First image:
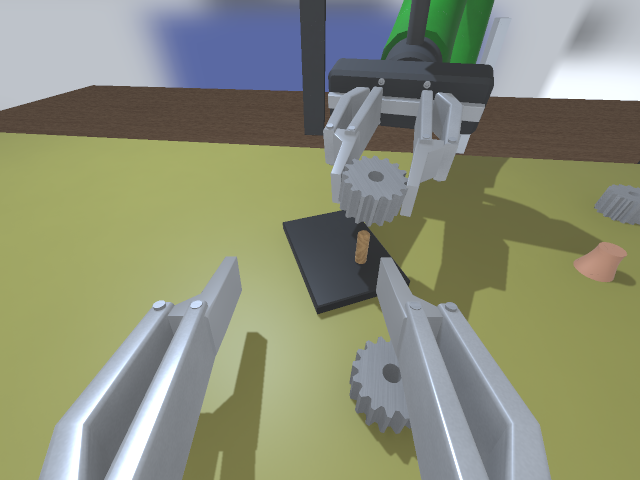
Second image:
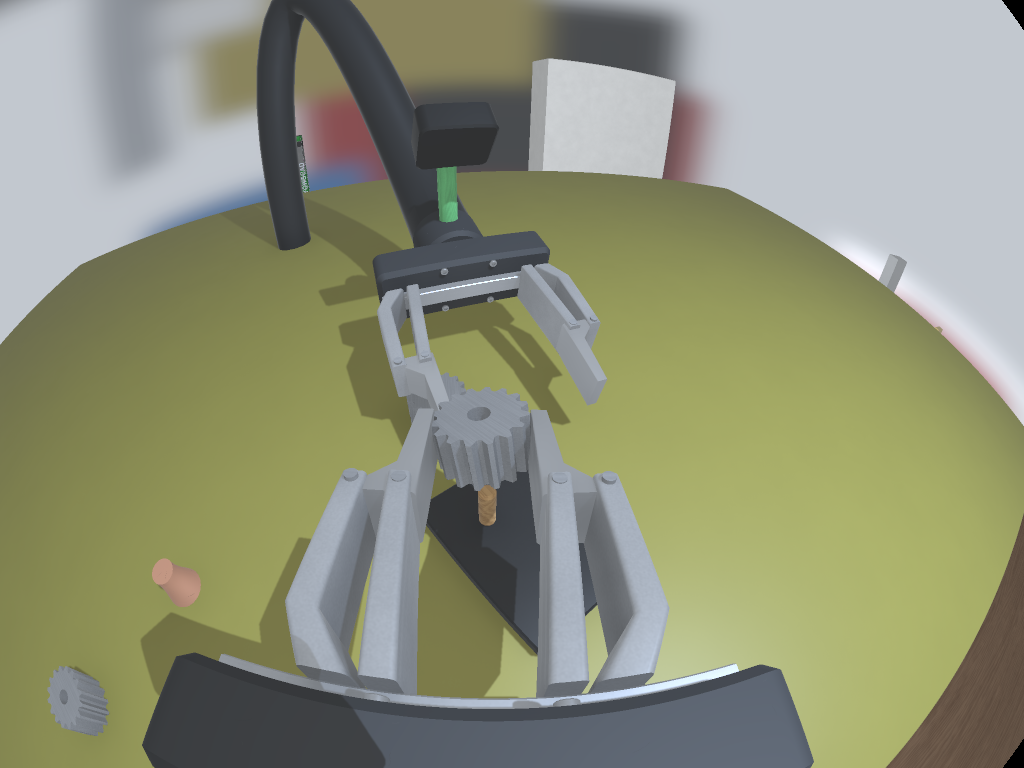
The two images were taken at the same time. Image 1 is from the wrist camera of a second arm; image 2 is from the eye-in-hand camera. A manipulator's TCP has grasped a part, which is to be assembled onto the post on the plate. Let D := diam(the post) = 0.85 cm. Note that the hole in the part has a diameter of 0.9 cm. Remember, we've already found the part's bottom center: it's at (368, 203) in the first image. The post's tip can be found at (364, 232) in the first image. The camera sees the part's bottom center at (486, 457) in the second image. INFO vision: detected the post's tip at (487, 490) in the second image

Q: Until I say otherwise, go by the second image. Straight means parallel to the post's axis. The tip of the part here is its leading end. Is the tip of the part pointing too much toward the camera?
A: Yes

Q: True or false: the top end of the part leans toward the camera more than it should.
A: False

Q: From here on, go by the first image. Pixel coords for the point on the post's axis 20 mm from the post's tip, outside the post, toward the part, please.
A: (367, 208)

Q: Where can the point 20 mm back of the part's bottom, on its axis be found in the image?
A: (375, 178)

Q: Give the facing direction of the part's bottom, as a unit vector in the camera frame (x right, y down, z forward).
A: [-0.05, 0.59, 0.80]

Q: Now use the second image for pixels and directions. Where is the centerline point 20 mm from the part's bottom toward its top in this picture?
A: (479, 417)

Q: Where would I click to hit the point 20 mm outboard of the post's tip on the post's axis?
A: (486, 464)

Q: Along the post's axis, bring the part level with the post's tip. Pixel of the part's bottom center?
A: (486, 489)

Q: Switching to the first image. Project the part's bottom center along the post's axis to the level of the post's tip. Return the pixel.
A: (364, 233)

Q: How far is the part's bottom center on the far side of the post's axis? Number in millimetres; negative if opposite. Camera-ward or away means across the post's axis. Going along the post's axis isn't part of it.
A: -1
